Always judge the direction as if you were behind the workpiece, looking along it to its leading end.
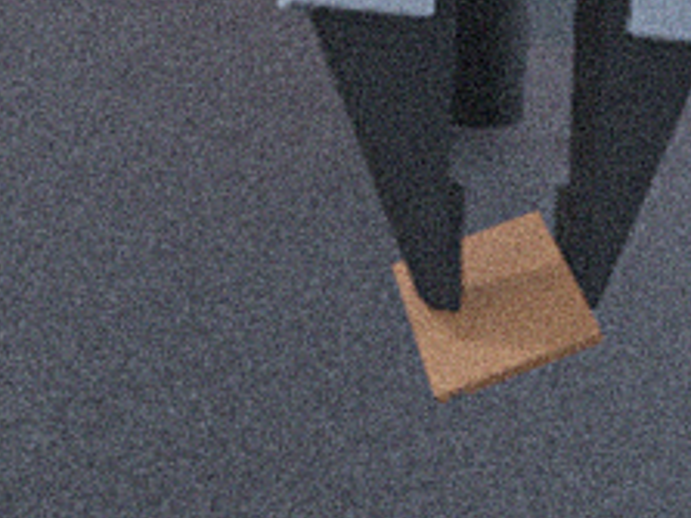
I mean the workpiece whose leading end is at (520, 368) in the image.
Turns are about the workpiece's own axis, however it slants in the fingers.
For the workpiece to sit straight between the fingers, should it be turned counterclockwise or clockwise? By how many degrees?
Counterclockwise, 25°

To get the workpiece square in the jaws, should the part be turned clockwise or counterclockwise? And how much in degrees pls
Counterclockwise, 25°
